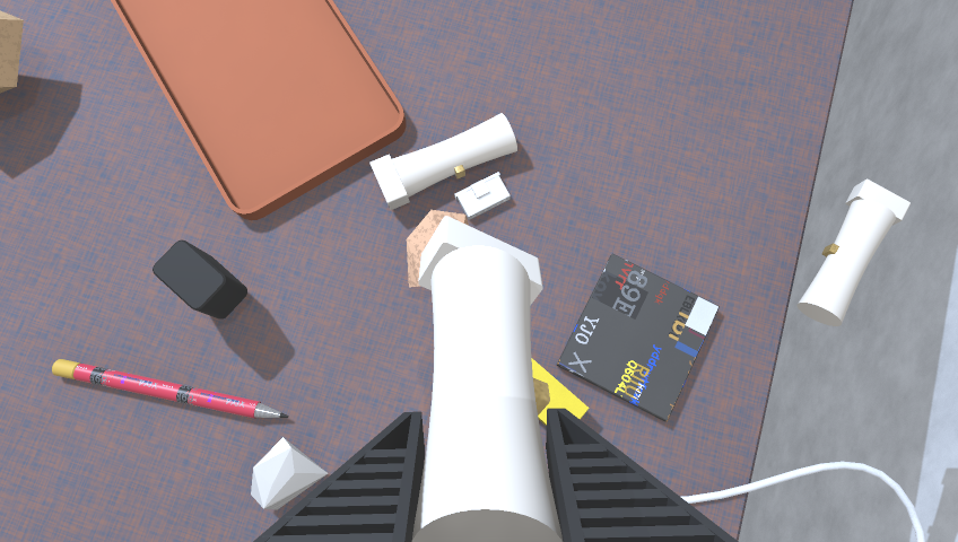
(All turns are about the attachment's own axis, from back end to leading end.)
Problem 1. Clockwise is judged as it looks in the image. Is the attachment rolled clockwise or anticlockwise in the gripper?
clockwise

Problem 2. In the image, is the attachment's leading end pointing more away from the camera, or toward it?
away

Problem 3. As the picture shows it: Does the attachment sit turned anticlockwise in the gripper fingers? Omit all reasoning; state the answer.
no

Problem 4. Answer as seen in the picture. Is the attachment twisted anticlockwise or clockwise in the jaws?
clockwise

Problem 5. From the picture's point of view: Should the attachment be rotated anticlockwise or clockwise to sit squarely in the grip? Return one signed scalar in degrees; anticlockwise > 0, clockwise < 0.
30
